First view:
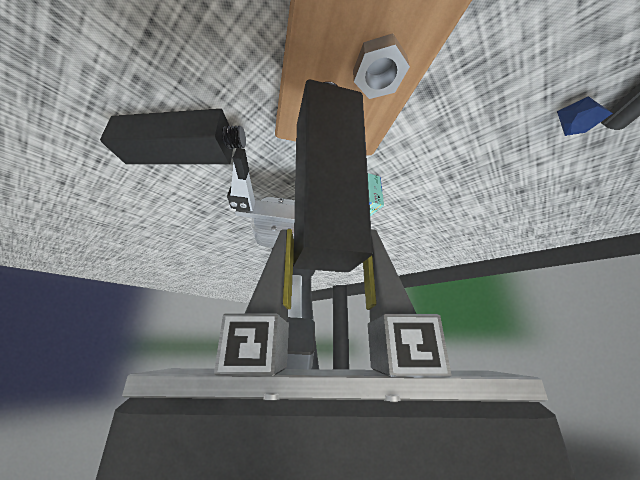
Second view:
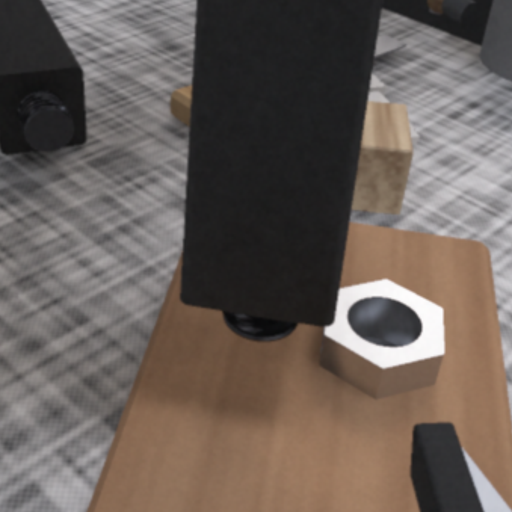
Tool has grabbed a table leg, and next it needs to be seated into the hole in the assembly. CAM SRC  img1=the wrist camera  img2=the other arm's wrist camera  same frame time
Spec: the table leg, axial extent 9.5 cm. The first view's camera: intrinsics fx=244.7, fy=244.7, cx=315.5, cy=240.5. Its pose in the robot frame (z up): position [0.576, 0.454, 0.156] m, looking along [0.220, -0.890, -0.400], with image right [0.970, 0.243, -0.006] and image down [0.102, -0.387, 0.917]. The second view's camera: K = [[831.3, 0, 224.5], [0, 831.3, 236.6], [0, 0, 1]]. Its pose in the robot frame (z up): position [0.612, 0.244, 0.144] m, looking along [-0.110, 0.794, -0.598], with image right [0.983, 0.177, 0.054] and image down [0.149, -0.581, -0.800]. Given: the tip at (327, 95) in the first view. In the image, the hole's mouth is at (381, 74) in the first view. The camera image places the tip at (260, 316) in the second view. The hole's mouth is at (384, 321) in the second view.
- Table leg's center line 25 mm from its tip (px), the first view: (327, 129)
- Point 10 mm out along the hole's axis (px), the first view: (383, 87)
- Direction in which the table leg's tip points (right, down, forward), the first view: [0.01, -0.92, 0.40]
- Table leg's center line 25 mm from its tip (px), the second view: (271, 215)
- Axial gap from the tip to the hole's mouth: 7 mm
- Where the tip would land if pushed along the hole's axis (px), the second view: (257, 342)
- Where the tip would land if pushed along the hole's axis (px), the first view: (327, 86)

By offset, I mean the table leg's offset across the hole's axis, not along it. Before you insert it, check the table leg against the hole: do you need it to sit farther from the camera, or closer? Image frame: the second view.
Farther

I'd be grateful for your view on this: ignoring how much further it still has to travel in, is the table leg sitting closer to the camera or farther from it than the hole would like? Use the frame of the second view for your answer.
closer

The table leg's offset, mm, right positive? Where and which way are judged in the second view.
-25 mm

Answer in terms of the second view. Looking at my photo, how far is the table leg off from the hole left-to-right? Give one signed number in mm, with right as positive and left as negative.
-25 mm

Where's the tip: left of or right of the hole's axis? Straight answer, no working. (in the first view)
Left

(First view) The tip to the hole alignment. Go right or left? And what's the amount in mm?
29 mm right

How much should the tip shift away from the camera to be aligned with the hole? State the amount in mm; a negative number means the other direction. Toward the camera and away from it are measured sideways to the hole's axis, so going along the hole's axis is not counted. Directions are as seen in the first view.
0
